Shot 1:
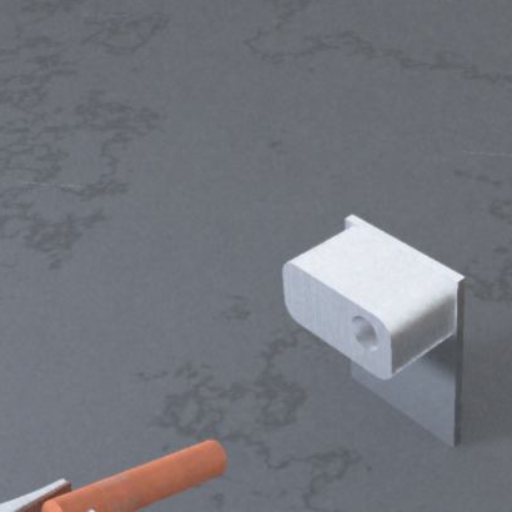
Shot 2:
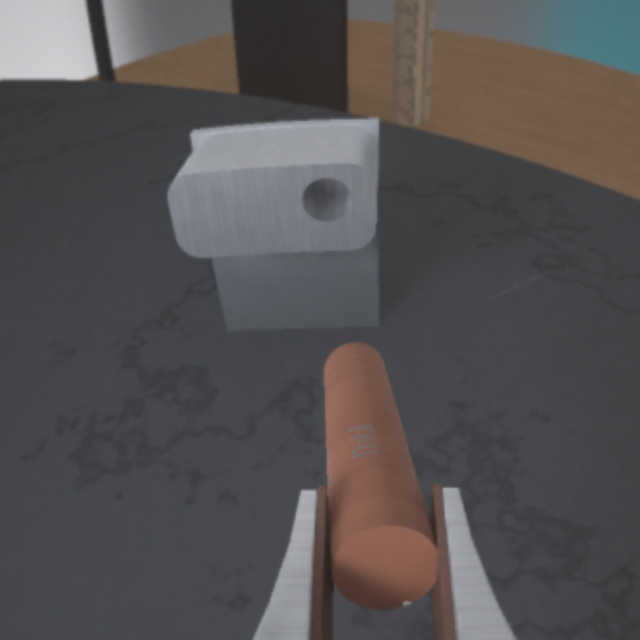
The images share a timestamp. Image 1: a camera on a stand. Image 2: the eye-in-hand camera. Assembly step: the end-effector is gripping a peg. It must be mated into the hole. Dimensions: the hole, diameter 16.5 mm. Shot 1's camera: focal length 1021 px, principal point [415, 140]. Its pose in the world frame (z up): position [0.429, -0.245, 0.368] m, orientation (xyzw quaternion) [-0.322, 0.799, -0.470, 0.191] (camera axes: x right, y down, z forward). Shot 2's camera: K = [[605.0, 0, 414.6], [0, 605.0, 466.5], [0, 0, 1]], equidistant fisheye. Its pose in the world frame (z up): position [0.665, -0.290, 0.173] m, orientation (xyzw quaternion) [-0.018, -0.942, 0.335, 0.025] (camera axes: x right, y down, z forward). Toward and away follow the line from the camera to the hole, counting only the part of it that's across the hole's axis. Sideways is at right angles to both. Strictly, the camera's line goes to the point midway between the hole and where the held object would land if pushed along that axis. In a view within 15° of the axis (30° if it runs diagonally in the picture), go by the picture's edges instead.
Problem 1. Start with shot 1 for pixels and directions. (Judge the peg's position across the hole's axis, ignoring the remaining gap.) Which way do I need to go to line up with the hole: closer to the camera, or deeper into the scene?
Deeper into the scene.

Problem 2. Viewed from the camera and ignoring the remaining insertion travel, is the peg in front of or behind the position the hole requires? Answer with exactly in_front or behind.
in_front

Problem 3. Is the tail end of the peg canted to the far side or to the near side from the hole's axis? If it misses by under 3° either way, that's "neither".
near side

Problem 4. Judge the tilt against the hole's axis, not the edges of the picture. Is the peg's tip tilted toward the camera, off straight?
No.

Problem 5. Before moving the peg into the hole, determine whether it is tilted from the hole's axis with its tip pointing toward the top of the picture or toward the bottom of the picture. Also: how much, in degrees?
down, 10°

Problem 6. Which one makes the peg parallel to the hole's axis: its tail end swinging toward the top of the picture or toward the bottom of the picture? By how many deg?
down, 10°

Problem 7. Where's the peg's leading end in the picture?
[213, 458]

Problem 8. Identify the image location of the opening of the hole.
[364, 333]

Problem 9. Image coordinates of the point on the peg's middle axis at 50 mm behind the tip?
[99, 503]

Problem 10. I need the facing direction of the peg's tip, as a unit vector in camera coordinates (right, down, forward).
[0.59, -0.04, 0.81]

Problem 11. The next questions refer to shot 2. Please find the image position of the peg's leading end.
[354, 371]

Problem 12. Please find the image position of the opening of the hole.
[326, 200]

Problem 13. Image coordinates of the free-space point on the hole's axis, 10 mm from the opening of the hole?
[324, 213]

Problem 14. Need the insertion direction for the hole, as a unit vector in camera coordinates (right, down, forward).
[-0.05, -0.77, 0.63]

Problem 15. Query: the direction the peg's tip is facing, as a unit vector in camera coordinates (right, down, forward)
[-0.14, -0.50, 0.86]

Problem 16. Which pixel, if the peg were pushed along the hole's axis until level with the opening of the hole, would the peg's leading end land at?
[361, 198]

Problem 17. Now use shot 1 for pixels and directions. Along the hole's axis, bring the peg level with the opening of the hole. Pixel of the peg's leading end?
[383, 344]

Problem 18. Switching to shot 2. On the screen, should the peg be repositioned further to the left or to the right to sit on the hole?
It should be repositioned further to the left.

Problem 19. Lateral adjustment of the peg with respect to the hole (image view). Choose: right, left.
Left

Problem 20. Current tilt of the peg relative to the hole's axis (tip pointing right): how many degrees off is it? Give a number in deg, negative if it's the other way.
-2
